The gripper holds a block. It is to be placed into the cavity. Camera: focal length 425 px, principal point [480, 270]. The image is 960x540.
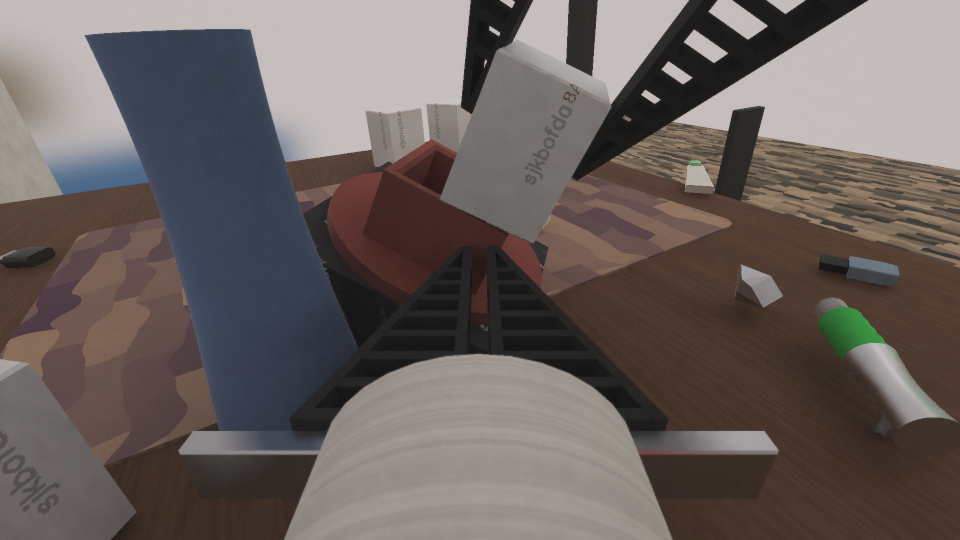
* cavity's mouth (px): [465, 181]
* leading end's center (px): [494, 203]
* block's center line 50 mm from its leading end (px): [545, 95]
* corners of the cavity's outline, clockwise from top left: [401, 172], [437, 146], [516, 189], [498, 224]
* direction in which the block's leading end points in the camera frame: [-0.37, 0.74, 0.56]
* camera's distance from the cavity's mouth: 20.3 cm
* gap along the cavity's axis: 1 mm
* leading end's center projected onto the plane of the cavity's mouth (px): [493, 205]
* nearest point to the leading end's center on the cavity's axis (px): [466, 179]
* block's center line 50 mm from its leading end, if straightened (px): [549, 96]
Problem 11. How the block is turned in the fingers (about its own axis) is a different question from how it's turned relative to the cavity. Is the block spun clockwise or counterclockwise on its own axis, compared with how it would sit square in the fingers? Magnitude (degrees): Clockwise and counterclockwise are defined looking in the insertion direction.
0 degrees
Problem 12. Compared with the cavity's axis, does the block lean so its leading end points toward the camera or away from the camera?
away
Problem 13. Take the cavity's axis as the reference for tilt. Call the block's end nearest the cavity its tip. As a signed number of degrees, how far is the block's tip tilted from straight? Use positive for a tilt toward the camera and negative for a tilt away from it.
-2°
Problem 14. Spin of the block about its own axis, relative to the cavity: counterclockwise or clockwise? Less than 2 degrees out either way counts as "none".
counterclockwise
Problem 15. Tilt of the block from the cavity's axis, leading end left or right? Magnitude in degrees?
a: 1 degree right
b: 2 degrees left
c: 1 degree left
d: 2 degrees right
d
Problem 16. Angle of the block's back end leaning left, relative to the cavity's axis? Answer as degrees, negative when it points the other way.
2
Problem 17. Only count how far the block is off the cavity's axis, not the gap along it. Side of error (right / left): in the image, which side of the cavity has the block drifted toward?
Right
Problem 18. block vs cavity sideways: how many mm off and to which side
17 mm, right
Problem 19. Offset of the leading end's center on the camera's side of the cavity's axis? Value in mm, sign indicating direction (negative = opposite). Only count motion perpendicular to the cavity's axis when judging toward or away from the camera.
10
